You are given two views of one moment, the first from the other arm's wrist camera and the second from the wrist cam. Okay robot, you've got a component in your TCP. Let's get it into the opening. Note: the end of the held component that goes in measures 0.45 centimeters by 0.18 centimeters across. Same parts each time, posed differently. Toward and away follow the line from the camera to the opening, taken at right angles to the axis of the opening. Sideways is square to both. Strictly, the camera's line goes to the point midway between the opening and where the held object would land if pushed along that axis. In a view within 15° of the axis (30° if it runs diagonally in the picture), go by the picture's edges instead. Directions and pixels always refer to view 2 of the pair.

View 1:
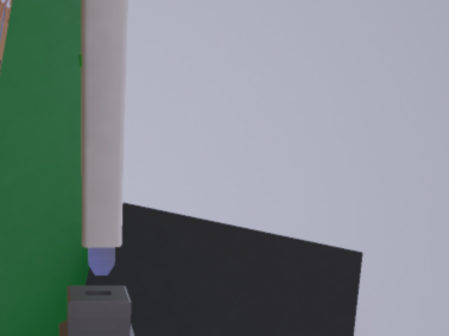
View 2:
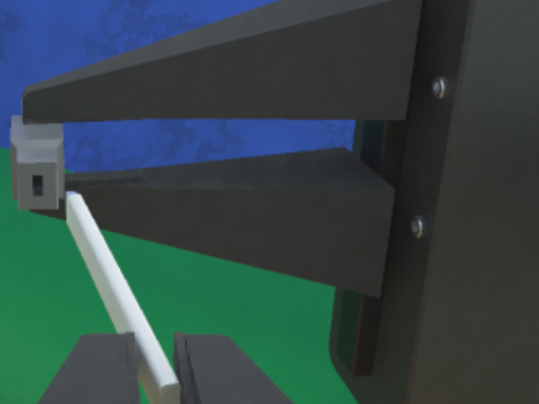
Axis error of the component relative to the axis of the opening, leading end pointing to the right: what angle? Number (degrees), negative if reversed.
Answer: -10
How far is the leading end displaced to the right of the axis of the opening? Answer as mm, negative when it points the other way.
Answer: 6
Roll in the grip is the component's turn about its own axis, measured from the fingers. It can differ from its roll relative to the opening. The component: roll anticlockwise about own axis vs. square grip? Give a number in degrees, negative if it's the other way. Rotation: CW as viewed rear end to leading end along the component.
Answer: 0
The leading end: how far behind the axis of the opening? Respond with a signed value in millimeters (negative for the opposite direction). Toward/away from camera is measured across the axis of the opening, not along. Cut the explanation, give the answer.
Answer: 0
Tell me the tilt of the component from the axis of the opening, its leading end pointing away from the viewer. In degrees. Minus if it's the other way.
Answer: -2
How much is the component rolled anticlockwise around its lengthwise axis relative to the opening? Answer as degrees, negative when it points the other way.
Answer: 0
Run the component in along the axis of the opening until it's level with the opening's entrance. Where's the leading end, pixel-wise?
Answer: [66, 185]
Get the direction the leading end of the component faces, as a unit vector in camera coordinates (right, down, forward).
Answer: [-0.21, -0.37, 0.90]
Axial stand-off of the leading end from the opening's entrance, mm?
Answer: 6 mm

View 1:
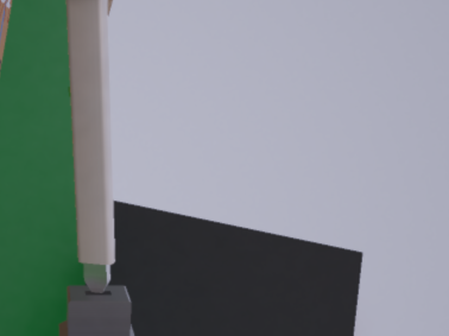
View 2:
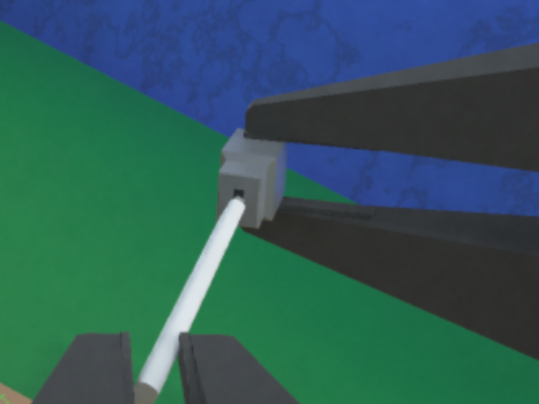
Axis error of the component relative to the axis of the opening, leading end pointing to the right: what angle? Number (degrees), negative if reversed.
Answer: -2
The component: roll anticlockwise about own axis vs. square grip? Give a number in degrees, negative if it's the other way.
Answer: -25
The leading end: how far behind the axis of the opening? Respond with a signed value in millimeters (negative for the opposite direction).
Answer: 0
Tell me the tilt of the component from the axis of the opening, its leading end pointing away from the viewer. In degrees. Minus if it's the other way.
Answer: -3
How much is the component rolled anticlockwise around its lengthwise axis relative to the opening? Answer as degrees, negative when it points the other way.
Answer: -26
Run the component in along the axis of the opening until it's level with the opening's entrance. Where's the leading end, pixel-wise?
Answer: [238, 201]
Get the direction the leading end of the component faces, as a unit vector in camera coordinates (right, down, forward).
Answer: [0.37, -0.36, 0.86]
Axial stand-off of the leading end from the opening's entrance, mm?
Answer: 0 mm

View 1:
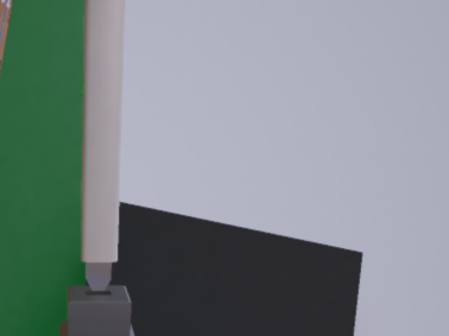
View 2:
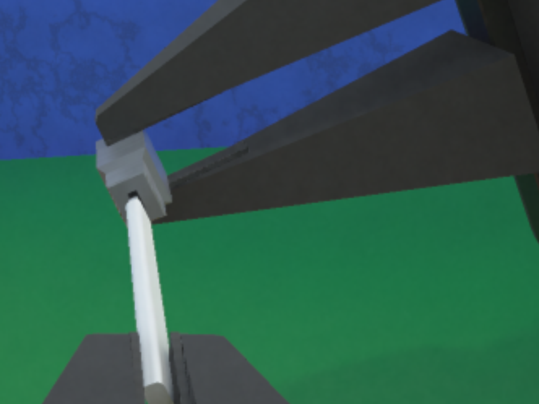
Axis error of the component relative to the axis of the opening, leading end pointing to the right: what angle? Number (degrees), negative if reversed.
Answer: 0
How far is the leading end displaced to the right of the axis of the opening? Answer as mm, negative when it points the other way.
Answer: 0
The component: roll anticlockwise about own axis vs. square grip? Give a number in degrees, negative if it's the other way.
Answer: 26
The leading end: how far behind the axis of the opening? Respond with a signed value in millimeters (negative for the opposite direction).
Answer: 0
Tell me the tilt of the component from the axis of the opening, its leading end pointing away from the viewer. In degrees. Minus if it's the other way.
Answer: 0
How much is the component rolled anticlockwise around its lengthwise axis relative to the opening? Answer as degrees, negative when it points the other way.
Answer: 0
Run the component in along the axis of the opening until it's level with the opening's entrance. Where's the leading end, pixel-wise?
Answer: [136, 201]
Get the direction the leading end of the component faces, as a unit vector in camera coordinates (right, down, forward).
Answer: [0.02, -0.35, 0.94]
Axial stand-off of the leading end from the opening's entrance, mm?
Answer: 1 mm
